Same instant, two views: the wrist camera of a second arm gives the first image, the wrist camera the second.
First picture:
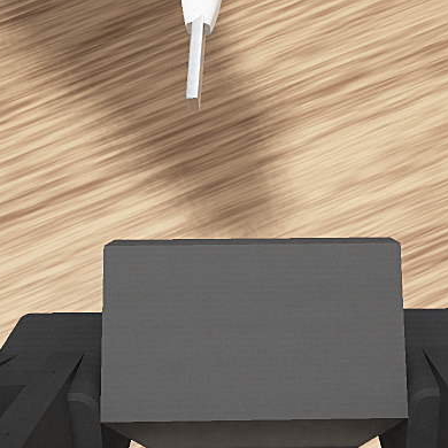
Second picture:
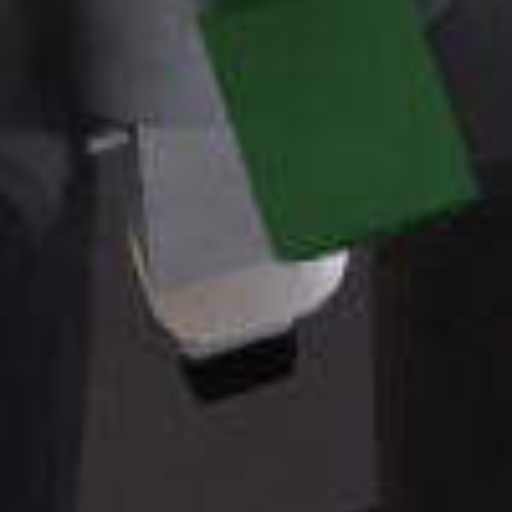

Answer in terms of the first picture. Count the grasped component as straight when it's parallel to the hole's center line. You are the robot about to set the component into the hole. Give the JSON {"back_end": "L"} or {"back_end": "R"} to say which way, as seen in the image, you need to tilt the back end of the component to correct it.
{"back_end": "L"}
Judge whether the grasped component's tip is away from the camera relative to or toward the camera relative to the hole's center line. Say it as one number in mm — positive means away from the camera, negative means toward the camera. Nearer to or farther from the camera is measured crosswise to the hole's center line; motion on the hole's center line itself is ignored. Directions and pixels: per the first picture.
0.2
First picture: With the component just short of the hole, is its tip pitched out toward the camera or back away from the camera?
Back away from the camera
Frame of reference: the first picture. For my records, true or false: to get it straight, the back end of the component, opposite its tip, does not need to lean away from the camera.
False
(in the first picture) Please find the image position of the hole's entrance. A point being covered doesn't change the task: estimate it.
(193, 295)
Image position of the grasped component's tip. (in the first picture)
(192, 104)
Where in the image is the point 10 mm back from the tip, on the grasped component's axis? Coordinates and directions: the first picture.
(199, 23)
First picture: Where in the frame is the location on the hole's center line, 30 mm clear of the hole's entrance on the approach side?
(193, 45)
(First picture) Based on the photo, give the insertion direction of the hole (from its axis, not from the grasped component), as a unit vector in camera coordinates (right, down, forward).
[0.02, 0.98, -0.19]
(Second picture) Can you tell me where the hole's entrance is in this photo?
(239, 365)
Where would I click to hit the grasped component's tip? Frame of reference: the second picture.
(235, 323)
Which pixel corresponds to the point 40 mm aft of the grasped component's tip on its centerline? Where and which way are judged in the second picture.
(242, 40)
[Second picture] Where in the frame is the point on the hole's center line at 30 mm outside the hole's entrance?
(242, 300)
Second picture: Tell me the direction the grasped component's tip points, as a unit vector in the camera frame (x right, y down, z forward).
[-0.05, 0.27, 0.96]
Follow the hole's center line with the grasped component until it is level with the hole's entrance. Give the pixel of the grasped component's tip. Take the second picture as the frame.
(234, 369)
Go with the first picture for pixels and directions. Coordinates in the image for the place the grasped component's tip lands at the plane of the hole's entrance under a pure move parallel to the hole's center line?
(192, 296)
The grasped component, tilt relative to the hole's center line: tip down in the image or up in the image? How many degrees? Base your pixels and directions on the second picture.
down, 5°
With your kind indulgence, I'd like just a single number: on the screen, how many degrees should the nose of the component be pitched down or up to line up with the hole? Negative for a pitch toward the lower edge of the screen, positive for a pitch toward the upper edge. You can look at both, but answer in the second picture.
+5°
